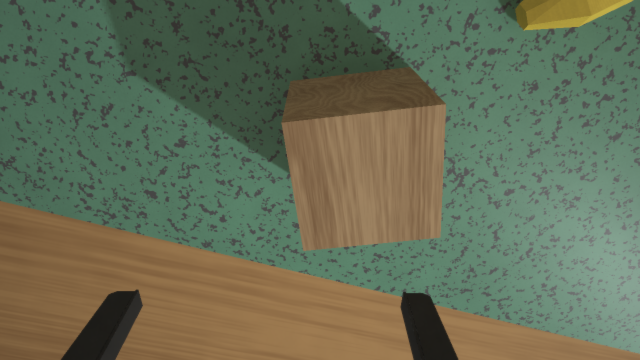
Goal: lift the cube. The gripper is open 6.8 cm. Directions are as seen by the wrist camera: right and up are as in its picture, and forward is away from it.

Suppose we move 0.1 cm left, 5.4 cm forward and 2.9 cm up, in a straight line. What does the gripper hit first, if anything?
The cube

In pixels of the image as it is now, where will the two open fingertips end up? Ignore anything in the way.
(201, 182) and (371, 185)

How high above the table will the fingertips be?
4.0 cm

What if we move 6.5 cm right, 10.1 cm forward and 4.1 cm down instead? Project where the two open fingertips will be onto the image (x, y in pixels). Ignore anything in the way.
(355, 317) and (485, 317)

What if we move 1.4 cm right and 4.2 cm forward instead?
(231, 262) and (414, 264)

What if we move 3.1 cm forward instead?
(184, 269) and (383, 271)

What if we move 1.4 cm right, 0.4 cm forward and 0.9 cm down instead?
(201, 326) and (451, 328)
